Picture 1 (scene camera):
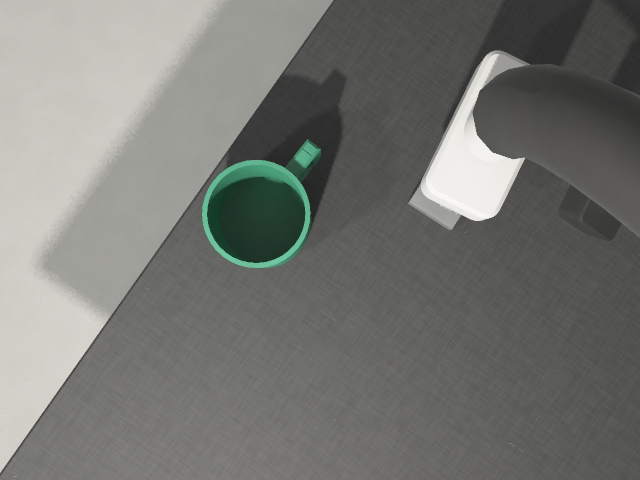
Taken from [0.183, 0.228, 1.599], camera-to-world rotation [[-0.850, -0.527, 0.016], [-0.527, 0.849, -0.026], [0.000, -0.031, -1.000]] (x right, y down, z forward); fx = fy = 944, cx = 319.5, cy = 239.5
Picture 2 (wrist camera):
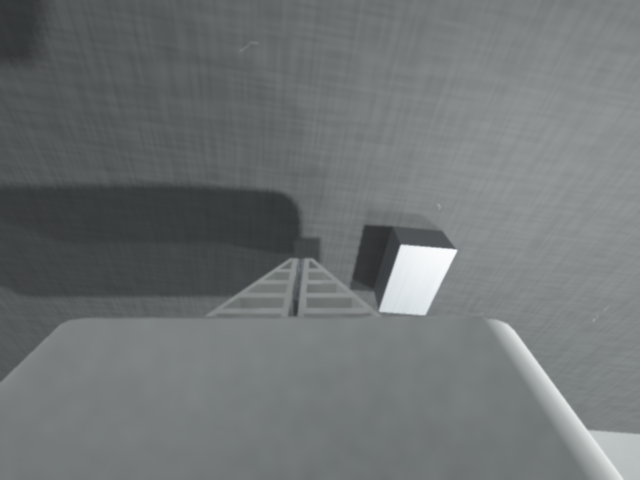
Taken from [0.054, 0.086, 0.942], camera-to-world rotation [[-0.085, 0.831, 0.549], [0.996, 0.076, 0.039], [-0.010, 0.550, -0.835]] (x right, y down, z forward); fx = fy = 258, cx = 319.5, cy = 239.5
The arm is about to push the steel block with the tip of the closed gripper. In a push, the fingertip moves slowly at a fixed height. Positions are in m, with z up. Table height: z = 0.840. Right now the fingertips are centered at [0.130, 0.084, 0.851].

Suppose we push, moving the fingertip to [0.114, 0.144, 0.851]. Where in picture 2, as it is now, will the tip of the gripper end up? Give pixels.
[443, 250]

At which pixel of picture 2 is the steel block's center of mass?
[409, 272]

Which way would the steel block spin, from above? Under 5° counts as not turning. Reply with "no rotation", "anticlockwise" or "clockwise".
clockwise

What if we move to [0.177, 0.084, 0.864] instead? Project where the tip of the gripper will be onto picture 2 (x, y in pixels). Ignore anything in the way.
[296, 355]

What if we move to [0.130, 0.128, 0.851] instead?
[398, 275]

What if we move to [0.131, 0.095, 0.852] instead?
[327, 272]
